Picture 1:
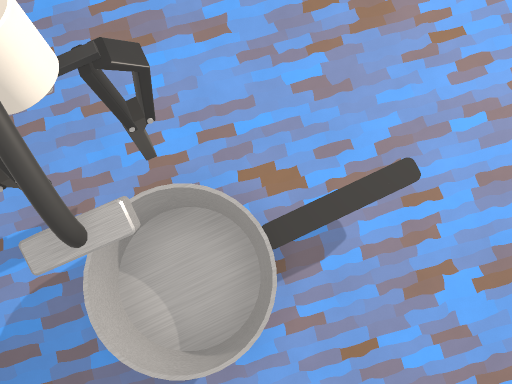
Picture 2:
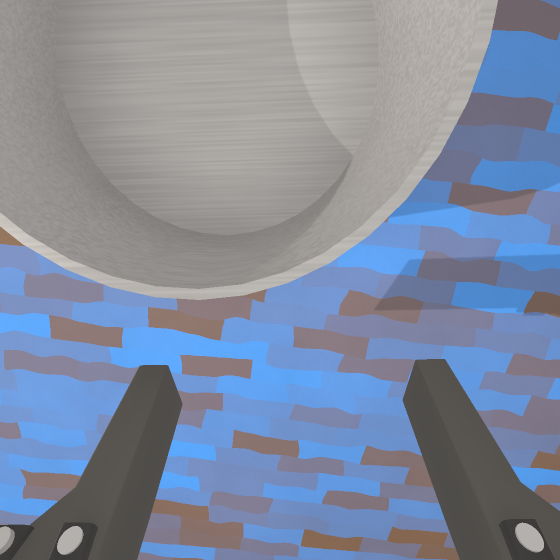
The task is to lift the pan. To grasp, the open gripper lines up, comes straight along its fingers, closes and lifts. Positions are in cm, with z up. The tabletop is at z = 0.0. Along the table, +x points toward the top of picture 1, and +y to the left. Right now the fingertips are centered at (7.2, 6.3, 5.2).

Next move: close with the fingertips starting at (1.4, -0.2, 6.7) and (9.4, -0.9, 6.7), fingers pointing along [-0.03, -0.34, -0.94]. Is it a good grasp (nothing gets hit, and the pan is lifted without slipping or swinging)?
No
